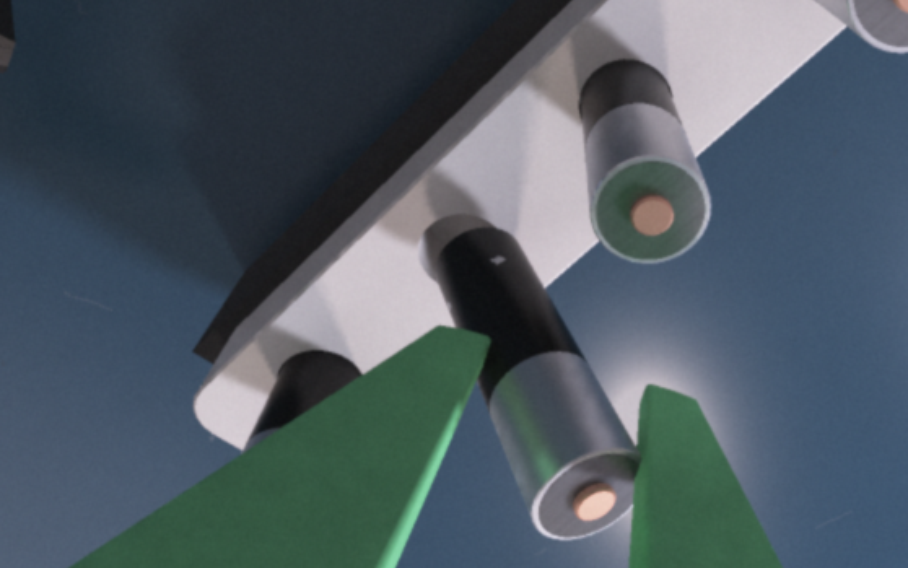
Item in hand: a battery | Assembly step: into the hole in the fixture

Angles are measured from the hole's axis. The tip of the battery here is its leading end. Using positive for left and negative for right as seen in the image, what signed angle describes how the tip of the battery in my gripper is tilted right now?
19.6°
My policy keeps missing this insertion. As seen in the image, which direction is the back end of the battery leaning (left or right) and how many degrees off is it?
Right, 19.6 degrees
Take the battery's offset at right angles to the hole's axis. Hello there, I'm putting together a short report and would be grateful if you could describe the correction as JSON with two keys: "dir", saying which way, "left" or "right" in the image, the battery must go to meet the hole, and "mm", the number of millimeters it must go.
{"dir": "left", "mm": 3}
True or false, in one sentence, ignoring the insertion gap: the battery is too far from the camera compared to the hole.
False, it is not too far from the camera.
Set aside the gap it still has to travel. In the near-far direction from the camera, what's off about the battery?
It's too near the camera.
